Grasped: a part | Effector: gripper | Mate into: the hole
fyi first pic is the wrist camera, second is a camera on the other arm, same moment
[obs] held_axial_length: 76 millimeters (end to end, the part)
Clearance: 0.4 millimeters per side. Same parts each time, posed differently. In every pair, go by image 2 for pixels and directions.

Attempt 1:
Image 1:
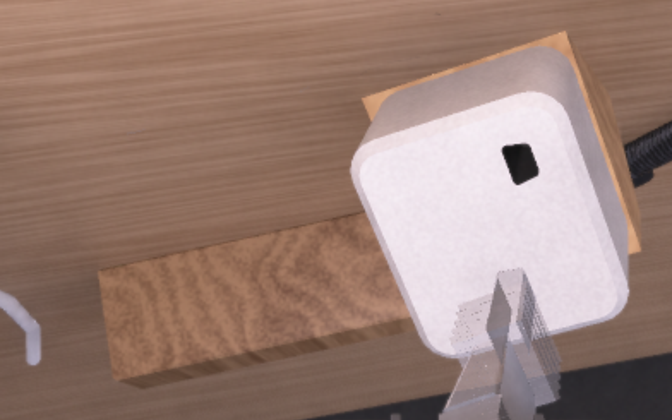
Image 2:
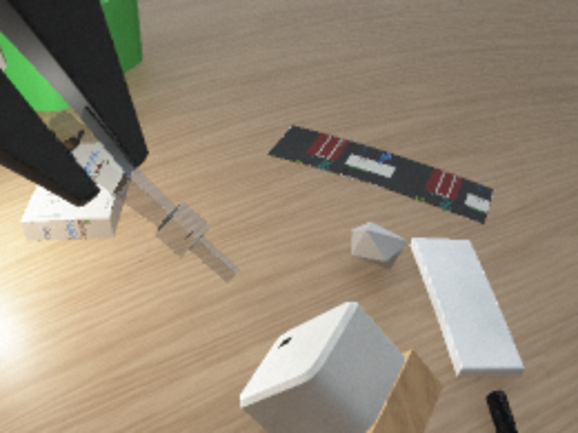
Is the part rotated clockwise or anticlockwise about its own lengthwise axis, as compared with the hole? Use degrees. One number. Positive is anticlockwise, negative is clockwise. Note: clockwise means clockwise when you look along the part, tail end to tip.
3
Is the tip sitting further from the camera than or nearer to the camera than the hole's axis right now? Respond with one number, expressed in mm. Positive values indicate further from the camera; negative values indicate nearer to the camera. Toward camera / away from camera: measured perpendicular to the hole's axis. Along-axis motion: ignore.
-5.4
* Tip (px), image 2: (234,276)

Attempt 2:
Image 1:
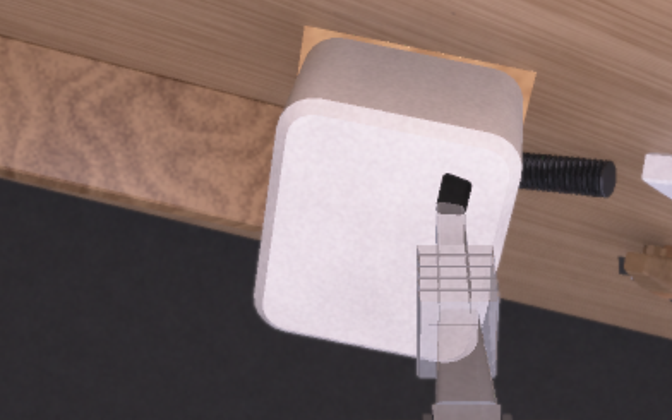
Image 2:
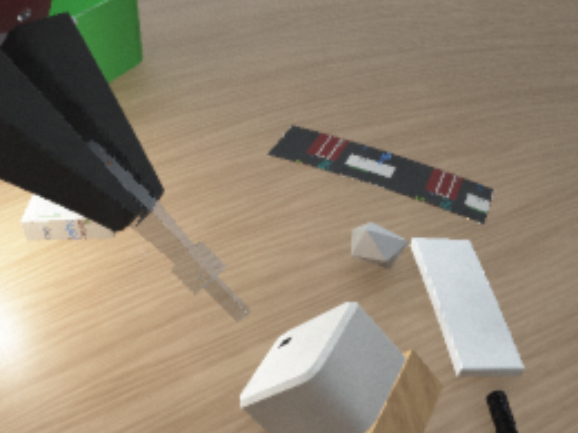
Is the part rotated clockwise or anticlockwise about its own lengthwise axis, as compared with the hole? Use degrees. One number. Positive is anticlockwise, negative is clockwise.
10
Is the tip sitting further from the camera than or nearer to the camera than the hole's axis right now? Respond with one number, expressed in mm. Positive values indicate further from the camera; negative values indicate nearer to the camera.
3.1
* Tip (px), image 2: (244,315)

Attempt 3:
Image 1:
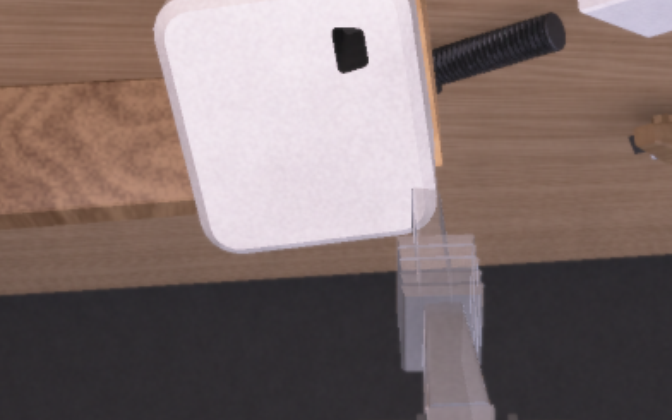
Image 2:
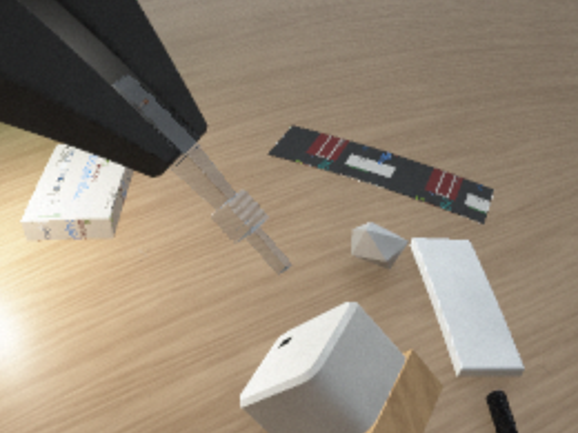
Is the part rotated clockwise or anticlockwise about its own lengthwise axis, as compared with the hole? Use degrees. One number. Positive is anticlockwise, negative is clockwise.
-8
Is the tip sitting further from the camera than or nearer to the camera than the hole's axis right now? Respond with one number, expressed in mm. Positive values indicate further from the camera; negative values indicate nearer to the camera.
-6.3
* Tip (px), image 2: (285,269)
